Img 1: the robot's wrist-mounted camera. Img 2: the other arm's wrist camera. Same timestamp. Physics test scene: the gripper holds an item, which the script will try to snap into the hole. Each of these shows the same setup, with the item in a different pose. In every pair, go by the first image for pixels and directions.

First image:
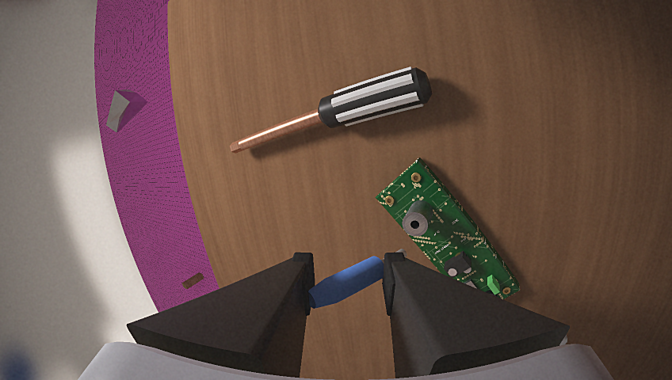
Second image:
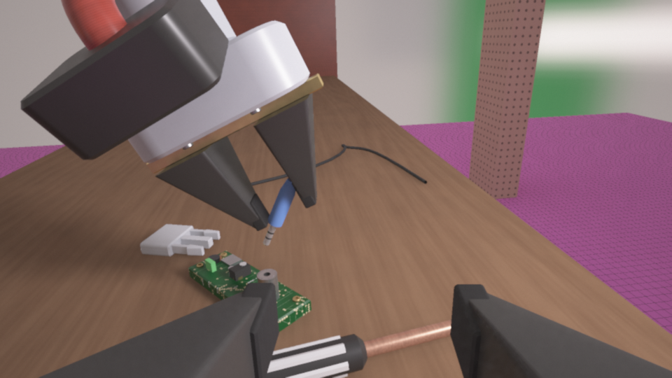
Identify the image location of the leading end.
(403, 252)
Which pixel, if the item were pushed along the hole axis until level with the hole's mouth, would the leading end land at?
(413, 233)

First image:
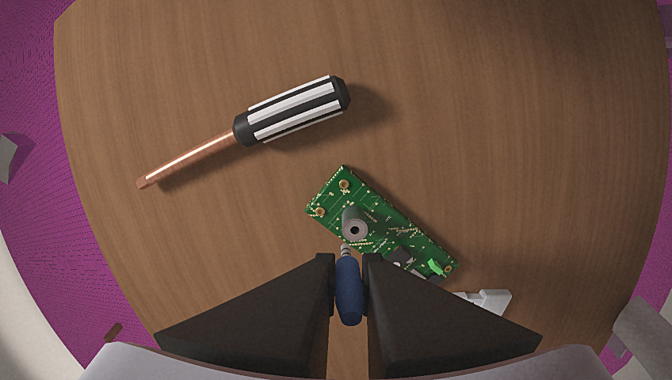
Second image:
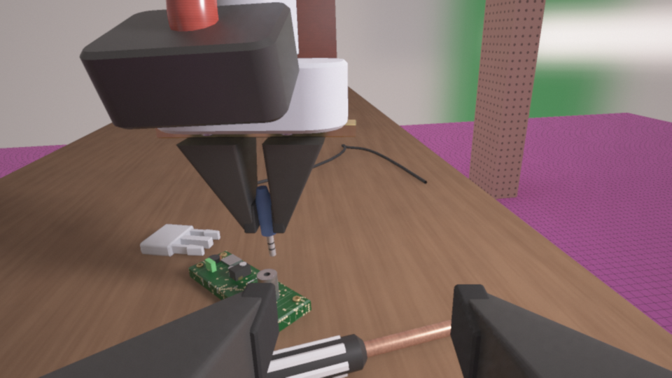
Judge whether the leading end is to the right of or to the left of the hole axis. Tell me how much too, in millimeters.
Left, 4 mm
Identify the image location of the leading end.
(345, 246)
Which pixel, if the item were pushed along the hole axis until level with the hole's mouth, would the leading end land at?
(345, 233)

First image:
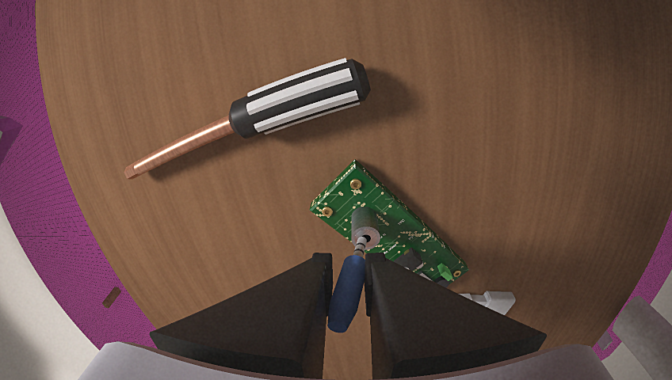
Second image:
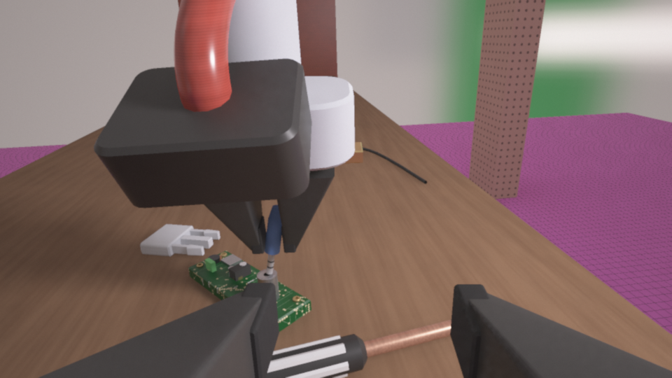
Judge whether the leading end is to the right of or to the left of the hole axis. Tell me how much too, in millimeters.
Left, 1 mm
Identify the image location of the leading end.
(362, 239)
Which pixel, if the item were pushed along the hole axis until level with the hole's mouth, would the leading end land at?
(362, 239)

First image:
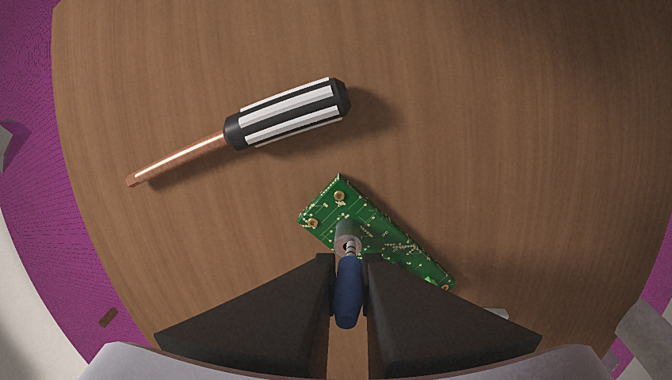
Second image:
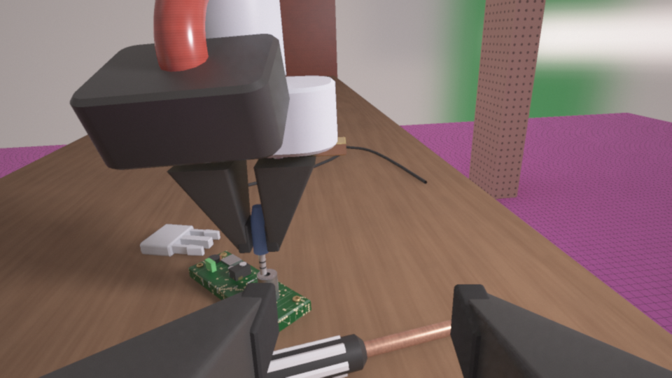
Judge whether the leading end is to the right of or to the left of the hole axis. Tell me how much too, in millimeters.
Right, 1 mm
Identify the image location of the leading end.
(351, 244)
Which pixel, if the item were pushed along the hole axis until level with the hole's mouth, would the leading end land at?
(351, 242)

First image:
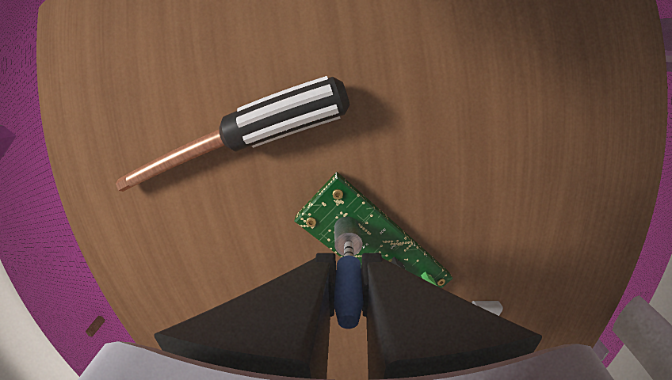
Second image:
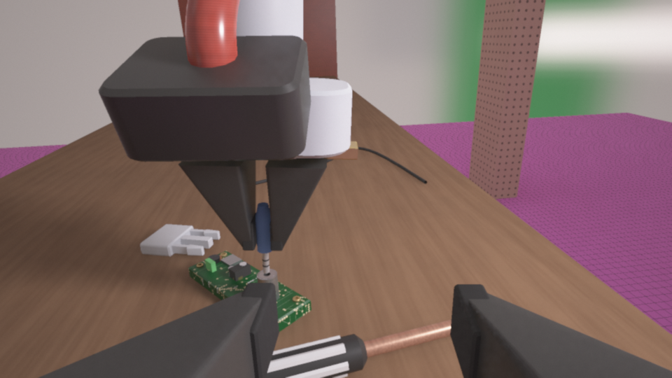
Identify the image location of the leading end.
(348, 244)
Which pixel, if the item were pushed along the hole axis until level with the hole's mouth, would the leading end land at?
(348, 241)
